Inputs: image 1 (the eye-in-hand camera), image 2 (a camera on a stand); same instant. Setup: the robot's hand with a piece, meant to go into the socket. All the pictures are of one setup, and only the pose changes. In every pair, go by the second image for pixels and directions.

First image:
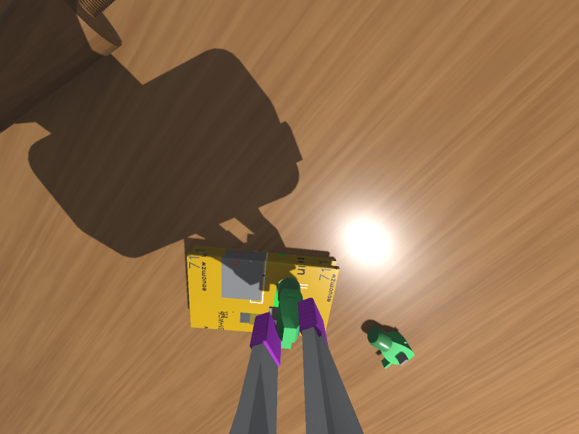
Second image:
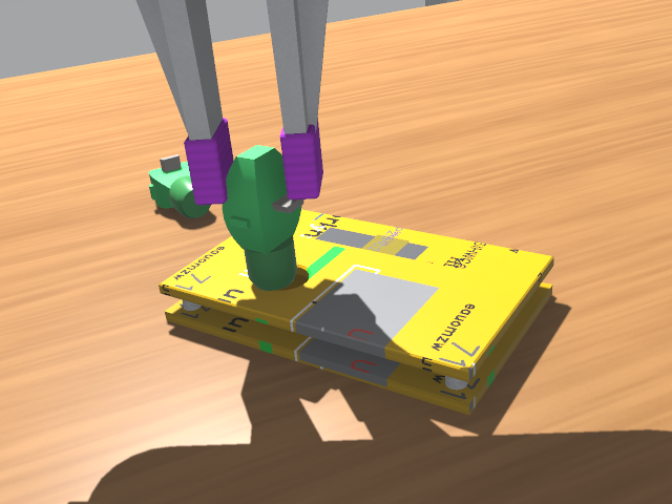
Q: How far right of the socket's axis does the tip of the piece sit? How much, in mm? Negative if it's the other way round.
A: -2.9
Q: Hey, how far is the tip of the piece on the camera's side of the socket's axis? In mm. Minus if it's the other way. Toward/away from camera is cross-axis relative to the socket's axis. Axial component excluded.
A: 1.6
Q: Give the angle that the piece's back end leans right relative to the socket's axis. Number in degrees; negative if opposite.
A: 0.1
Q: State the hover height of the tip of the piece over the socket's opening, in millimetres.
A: 0.2

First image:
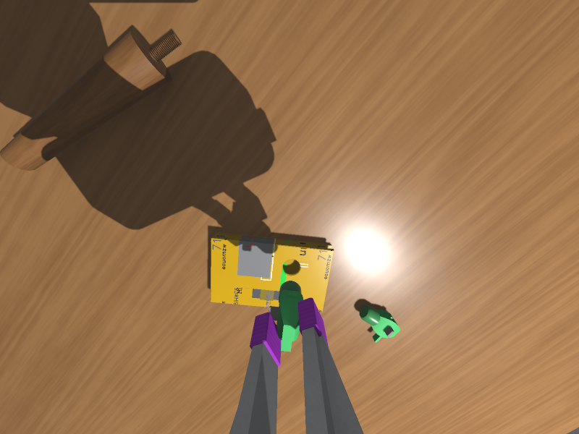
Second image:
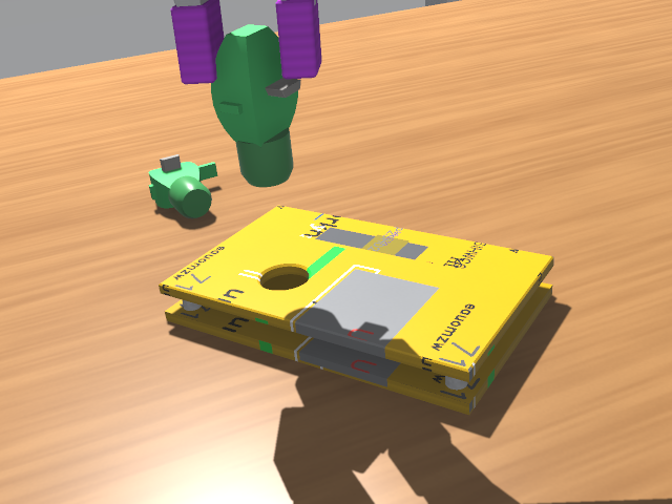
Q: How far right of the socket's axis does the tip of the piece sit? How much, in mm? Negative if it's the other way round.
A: -0.5
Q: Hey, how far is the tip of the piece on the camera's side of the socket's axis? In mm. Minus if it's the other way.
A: 2.6
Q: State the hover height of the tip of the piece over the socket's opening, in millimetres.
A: 29.5

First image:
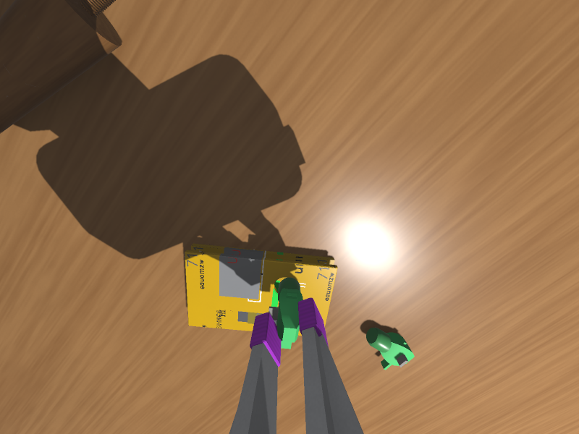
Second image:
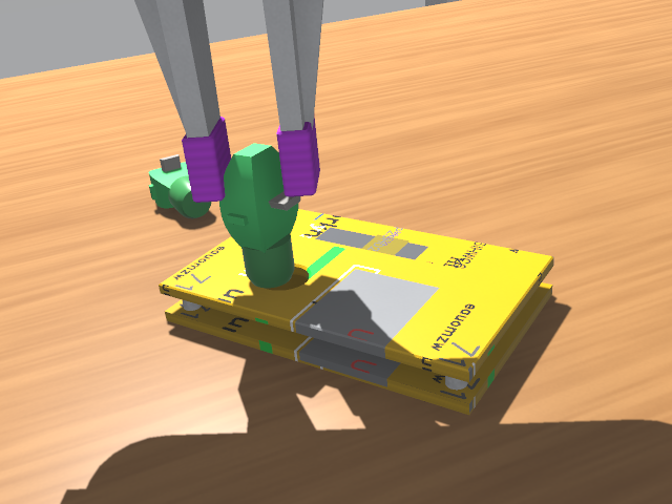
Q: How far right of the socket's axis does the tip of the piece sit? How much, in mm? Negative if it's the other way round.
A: -3.4
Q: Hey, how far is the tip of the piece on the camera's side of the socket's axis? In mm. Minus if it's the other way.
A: 0.1
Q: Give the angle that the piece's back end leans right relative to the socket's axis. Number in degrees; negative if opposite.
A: 0.0
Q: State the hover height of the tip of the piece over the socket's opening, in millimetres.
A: 0.1
